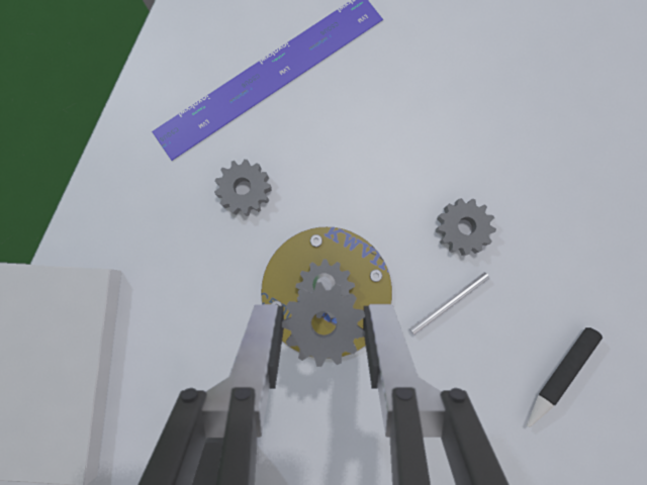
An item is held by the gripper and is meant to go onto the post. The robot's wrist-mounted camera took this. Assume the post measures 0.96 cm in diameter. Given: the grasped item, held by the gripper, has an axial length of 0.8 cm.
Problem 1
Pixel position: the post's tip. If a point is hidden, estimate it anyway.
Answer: (323, 284)
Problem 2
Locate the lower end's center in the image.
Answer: (323, 322)
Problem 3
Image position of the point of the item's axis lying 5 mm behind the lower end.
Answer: (323, 323)
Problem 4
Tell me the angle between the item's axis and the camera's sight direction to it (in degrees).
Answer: 7°
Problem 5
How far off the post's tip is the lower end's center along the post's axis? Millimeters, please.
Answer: Hard to tell from nearly end-on: roughly 2 to 21 mm. A side view would settle it.
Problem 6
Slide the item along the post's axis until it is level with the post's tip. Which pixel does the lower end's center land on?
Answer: (324, 321)
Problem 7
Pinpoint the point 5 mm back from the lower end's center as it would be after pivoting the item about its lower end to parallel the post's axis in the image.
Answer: (323, 322)
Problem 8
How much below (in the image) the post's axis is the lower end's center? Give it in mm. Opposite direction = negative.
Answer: 15.1
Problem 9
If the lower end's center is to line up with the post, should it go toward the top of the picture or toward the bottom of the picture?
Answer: up
